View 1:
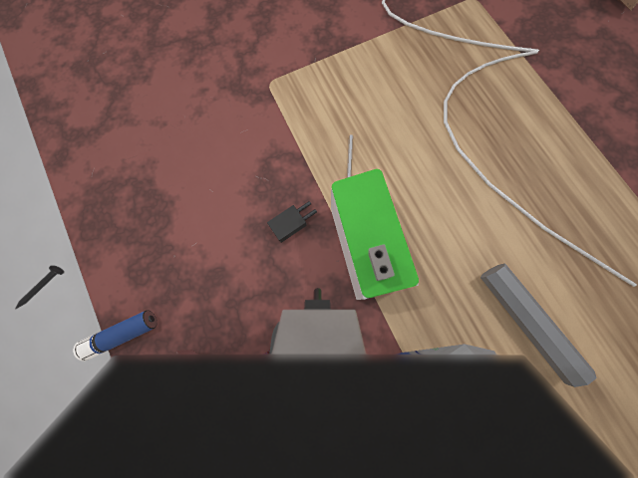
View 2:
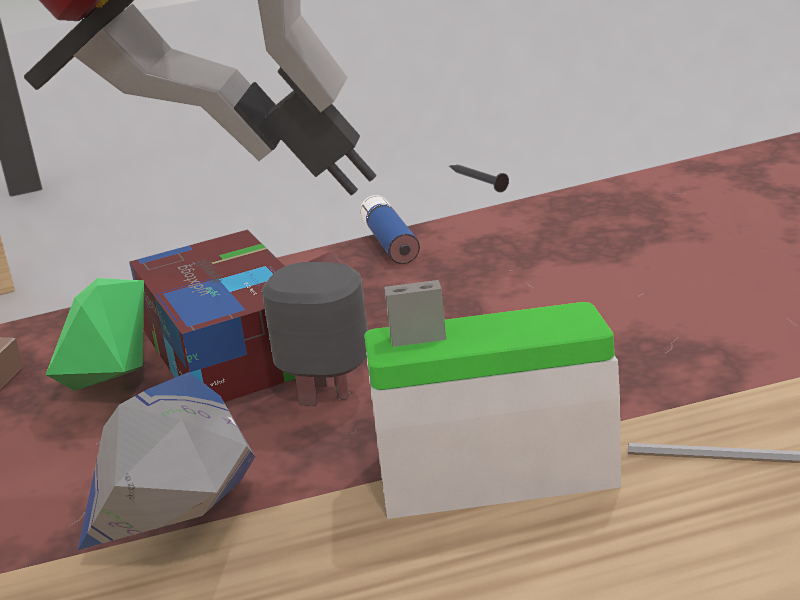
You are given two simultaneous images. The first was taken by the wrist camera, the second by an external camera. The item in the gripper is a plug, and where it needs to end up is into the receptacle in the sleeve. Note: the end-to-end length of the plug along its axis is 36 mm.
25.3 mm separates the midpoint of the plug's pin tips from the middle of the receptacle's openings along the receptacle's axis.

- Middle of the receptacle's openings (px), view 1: x=381, y=261
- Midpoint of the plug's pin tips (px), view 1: x=317, y=299
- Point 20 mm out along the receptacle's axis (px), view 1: x=384, y=256
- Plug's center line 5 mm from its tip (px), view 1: x=317, y=306
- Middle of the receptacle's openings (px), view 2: x=412, y=287
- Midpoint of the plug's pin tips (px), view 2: x=363, y=185
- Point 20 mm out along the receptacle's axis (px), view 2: x=405, y=223
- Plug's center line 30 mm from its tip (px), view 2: x=299, y=114
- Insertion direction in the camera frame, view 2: [0.11, 0.94, 0.33]
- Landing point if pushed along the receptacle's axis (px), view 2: x=372, y=261
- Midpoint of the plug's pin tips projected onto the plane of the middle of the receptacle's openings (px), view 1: x=326, y=297
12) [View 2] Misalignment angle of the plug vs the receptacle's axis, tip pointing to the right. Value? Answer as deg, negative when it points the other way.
34
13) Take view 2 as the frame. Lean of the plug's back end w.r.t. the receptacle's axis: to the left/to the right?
Left
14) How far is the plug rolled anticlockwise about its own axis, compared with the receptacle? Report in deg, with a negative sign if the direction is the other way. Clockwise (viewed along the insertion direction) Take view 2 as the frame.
-17
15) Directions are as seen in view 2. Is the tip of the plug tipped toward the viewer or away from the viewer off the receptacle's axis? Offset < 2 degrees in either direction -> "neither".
neither
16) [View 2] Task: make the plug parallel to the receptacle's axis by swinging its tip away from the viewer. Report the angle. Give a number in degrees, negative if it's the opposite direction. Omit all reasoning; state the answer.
-1
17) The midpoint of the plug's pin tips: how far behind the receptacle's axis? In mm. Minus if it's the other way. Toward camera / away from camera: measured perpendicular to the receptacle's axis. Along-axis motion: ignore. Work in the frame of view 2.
31
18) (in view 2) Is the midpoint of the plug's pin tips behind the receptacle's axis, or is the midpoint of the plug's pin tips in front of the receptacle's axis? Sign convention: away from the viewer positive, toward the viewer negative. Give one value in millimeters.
31
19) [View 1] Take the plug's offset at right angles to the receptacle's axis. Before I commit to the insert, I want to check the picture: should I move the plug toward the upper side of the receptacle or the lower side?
Move it toward the upper side in the picture.
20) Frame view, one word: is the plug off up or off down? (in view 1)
down
